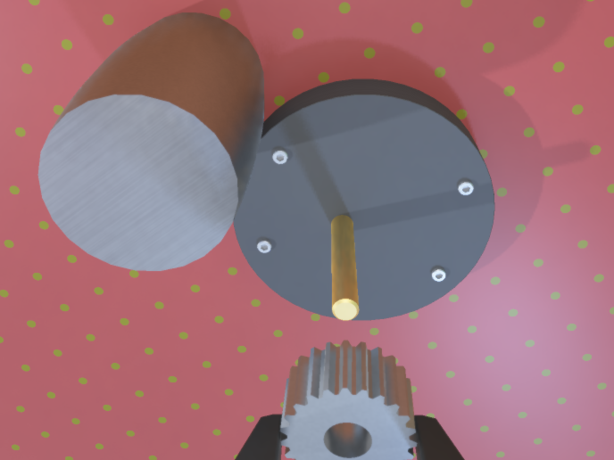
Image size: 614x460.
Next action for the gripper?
Swing the held workpiece's tail end 2° right, pivoting on its leading end. Move the held workpiece 8 mm away from the camera. Then push it straight on.
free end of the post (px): (345, 311)
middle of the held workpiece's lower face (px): (348, 389)
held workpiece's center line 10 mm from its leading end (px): (347, 431)
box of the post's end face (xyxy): [334, 302, 356, 320]
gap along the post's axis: 34 mm
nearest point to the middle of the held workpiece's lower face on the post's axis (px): (350, 422)
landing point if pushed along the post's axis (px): (344, 282)
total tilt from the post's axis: 2°
